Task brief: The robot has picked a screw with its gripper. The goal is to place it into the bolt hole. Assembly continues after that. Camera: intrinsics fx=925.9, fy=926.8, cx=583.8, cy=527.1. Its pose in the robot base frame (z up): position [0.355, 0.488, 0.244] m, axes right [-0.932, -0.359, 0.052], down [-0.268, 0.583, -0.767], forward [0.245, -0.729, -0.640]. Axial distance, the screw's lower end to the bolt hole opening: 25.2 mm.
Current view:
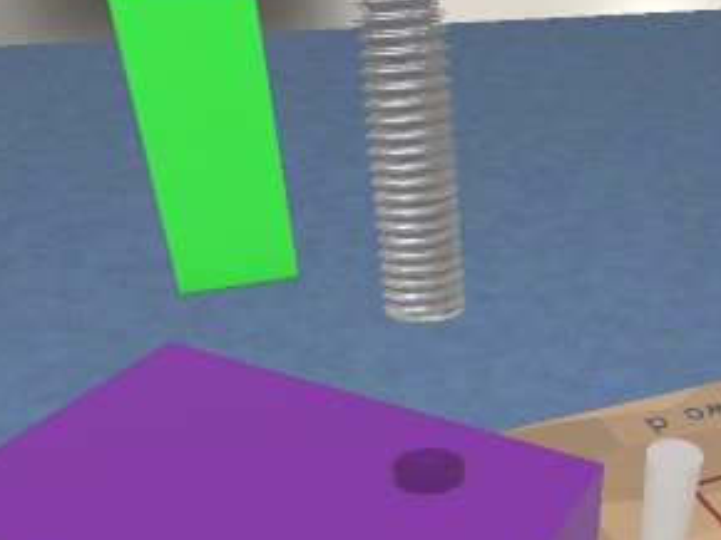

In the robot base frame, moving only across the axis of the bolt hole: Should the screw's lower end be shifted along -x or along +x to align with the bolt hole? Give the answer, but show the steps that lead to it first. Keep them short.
Move right ≈ -0.8 mm, along [-0.86, -0.51, 0.00]
Move farther from the camera ≈ 1.4 mm, along [0.51, -0.86, 0.00]
x: -0.8 × -0.86 + 1.4 × 0.51 = 1.4 mm
Final answer: +x
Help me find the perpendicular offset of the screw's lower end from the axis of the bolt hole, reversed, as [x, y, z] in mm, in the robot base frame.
[1.4, -0.8, 0.0]
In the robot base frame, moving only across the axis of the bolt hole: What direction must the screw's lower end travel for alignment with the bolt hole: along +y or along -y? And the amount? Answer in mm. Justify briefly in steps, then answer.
Move right ≈ -0.8 mm, along [-0.86, -0.51, 0.00]
Move farther from the camera ≈ 1.4 mm, along [0.51, -0.86, 0.00]
y: -0.8 × -0.51 + 1.4 × -0.86 = -0.8 mm
Final answer: -y, 0.8 mm
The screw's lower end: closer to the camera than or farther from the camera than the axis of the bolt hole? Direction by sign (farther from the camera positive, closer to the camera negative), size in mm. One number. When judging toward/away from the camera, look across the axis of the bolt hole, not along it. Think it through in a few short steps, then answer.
Tip at (425, 310), bolt hole at (429, 470)
Gap along the axis ≈ 25.2 mm
Pushed straight in, it lands at (435, 476)
Its miss has a component of 5.8 px closer to the camera
Scale that way ≈ 4.26 px/mm
Offset = 5.8 / 4.26 = 1.4 mm
Final answer: -1.4
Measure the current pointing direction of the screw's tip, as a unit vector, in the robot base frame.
[-0.09, 0.11, -0.99]
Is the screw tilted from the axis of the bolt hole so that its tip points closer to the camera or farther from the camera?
Closer
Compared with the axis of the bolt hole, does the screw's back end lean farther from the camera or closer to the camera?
Farther
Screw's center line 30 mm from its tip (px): (402, 31)
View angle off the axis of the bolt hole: 54°
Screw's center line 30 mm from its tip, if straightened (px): (407, 38)
